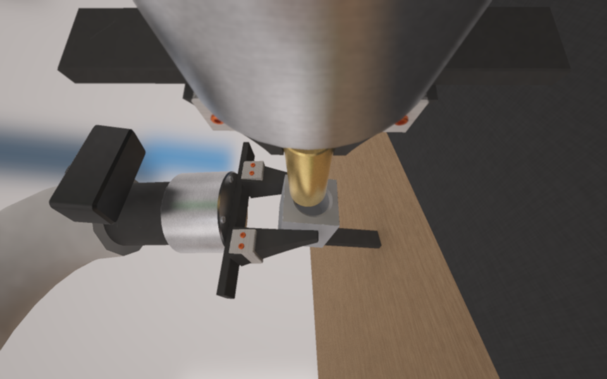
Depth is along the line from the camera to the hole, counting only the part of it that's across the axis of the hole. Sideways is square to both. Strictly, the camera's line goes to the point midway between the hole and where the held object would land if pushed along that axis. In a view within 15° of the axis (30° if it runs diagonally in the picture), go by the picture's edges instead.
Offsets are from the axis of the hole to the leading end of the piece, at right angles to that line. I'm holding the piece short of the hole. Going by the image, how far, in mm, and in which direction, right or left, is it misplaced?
5.7 mm, left
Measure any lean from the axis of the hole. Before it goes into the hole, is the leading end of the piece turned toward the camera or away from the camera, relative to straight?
away
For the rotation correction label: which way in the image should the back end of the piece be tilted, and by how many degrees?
Right, 8°
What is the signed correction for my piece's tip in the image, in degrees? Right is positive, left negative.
-8°
